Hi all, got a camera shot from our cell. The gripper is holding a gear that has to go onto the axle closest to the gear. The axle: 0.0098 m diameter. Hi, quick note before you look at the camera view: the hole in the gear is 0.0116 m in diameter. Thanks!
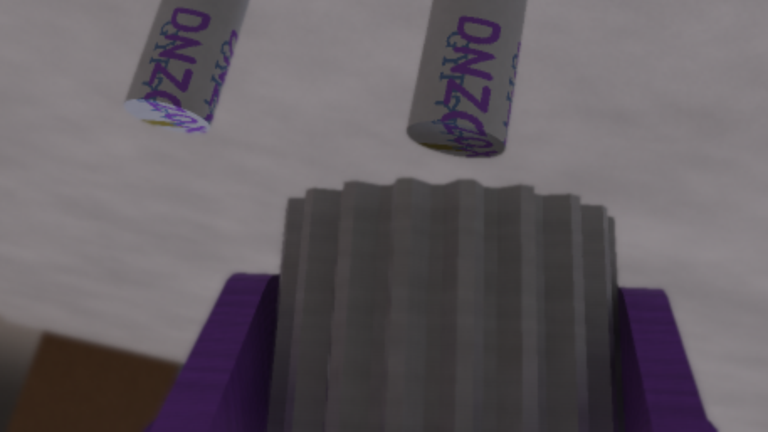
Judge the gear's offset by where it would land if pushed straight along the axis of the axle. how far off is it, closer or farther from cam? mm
closer, 2.1 mm

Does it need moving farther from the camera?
Yes.

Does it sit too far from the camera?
No.

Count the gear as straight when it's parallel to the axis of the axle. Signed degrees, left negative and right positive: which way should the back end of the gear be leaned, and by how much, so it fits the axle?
-8°

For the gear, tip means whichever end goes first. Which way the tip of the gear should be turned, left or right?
It should be turned to the right.

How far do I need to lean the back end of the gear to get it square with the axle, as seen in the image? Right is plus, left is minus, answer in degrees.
-8°

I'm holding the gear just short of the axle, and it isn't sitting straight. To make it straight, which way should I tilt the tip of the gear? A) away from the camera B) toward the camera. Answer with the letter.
A
